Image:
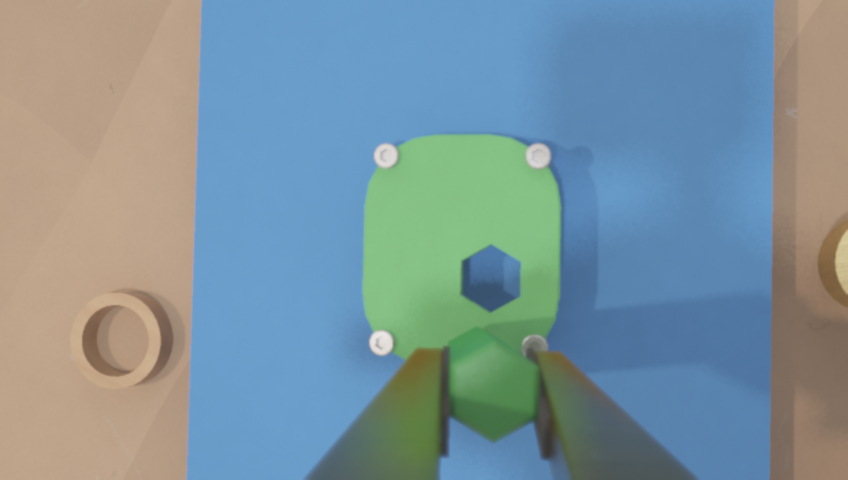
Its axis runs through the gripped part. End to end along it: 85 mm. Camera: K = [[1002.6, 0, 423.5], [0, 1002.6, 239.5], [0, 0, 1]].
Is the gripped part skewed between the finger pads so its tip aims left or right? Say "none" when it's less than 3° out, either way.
none
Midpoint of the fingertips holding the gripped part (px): [487, 364]
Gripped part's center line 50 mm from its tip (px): [485, 374]
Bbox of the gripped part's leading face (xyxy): [450, 331, 501, 386]
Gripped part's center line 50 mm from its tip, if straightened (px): [446, 379]
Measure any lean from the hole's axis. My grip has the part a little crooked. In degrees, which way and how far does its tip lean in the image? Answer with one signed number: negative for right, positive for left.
8°
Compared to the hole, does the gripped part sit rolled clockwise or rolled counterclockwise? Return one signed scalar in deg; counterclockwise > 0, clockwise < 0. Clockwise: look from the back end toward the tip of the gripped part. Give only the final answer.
0
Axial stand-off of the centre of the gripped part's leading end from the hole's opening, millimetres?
Hard to tell from nearly end-on: about 0 to 10 mm. A look from the side would settle it.
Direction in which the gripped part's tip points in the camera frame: [0.02, 0.06, 1.00]
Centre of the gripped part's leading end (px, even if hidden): [476, 358]
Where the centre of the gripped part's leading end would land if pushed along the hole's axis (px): [478, 357]
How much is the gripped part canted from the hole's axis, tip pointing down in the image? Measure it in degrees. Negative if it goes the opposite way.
1
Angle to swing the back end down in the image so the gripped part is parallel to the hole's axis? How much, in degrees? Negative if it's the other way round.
1
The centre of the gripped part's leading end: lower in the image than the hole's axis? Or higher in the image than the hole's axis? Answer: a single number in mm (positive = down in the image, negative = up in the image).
18.9
